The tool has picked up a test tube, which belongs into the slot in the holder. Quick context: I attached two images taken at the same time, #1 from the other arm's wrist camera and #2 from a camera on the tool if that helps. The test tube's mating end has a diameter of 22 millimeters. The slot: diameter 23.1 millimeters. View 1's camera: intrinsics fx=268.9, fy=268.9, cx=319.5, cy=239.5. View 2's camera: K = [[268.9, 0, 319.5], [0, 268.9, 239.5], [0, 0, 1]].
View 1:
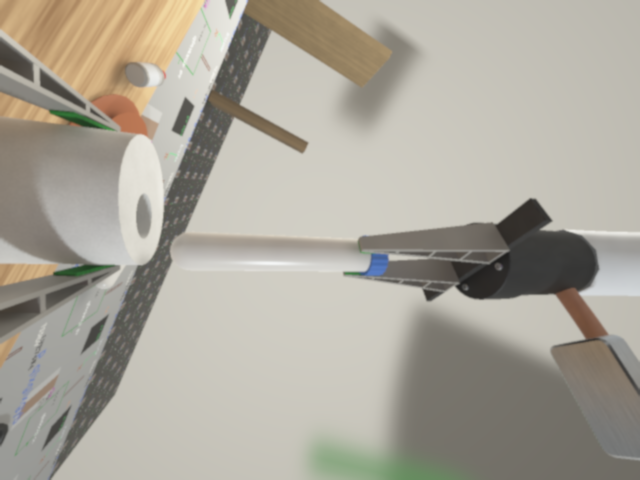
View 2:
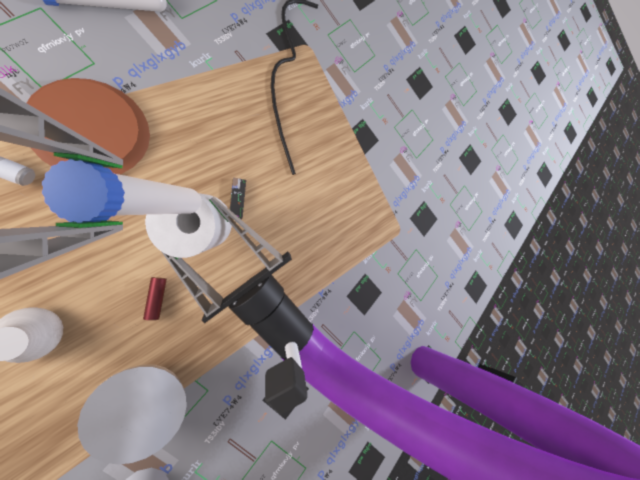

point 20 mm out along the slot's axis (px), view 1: (187, 218)
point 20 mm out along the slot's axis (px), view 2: (178, 222)
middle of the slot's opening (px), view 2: (188, 221)
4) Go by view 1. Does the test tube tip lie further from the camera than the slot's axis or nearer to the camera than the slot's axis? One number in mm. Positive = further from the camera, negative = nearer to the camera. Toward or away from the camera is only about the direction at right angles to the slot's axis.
+11.9
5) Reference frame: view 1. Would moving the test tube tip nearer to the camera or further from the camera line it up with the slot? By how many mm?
11.9 mm nearer
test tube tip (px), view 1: (171, 250)
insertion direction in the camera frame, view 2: [-0.07, -0.11, 0.99]
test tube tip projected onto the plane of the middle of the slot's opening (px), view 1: (150, 249)
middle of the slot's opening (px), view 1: (144, 216)
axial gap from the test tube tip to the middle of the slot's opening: 10.1 mm
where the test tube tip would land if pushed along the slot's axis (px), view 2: (197, 201)
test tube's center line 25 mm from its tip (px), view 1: (218, 251)
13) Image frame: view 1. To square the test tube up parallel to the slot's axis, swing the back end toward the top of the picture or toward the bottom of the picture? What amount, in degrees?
0 deg
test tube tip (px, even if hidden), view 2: (192, 201)
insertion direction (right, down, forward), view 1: [-0.96, -0.04, -0.28]
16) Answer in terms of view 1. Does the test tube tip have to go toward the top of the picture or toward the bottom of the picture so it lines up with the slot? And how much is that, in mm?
17.6 mm up
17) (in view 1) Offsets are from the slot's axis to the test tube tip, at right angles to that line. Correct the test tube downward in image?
No
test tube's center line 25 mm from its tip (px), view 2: (180, 200)
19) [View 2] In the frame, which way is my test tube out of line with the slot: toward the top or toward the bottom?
top
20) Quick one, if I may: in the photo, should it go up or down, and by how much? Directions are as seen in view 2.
Down, 19.0 mm
